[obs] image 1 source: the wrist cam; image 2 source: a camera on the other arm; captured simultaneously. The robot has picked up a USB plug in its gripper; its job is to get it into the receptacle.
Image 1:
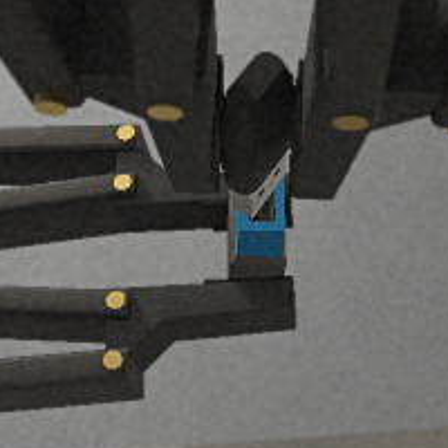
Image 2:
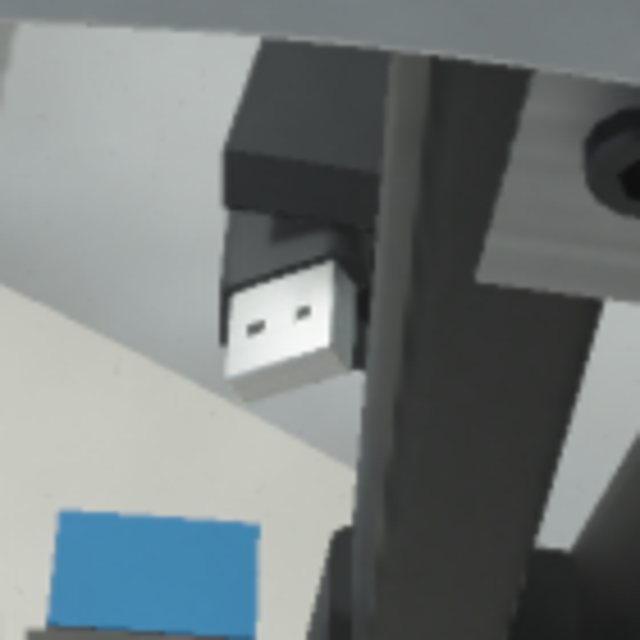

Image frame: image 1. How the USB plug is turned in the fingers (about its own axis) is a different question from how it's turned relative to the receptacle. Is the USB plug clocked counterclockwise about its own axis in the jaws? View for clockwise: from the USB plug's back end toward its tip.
No
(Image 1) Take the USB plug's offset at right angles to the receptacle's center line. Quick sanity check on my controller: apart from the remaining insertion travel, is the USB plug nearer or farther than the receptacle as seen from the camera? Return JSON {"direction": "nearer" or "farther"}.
{"direction": "nearer"}
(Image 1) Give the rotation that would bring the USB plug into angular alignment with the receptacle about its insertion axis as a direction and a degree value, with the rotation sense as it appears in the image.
anticlockwise 35 deg
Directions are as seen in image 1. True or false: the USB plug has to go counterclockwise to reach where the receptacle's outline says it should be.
True.
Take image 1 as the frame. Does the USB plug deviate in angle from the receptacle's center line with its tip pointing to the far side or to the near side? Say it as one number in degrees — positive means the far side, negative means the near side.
3
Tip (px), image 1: [260, 189]
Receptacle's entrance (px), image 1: [261, 195]
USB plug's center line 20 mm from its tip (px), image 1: [257, 136]
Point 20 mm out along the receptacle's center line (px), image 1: [267, 147]
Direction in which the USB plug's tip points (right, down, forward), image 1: [0.02, 0.39, 0.92]
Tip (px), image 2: [287, 376]
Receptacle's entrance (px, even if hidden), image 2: [156, 552]
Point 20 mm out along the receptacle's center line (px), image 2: [167, 398]
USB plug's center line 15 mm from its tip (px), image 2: [295, 269]
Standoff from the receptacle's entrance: 22 mm
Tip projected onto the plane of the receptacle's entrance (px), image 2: [285, 548]
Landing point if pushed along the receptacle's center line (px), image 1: [253, 241]
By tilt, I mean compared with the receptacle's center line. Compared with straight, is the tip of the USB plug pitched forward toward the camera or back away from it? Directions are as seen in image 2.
The tip is pitched back away from the camera.
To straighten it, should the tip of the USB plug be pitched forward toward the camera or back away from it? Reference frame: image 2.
The tip should be pitched forward toward the camera.
